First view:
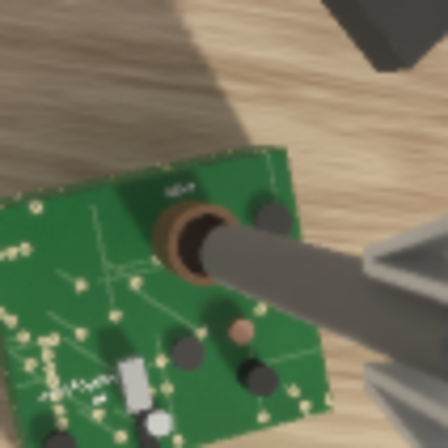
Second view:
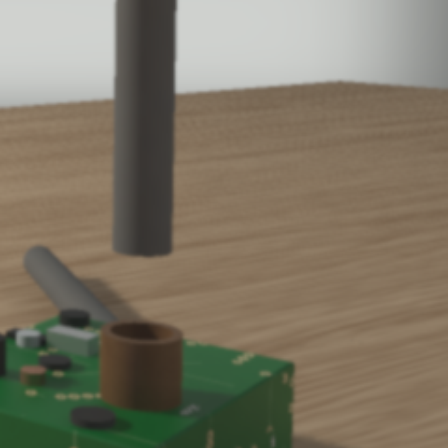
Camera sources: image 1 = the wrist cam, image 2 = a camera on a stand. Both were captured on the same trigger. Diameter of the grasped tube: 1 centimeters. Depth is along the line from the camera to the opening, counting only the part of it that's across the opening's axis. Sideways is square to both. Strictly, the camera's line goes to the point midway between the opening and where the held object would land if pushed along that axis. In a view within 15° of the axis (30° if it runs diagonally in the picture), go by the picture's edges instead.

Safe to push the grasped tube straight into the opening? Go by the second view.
Yes. It's lined up and straight, so guide it straight in.
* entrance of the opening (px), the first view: (207, 245)
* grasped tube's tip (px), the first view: (231, 254)
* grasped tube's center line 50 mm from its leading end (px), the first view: (344, 294)
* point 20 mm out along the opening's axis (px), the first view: (241, 257)
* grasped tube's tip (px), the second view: (142, 250)
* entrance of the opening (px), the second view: (141, 331)
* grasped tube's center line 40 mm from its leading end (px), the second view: (145, 19)
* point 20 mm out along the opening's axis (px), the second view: (143, 218)
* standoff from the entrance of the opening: 14.4 mm
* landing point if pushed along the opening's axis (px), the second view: (140, 331)
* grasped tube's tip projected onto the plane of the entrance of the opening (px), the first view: (207, 246)
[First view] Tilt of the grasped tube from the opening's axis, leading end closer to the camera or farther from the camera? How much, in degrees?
0°
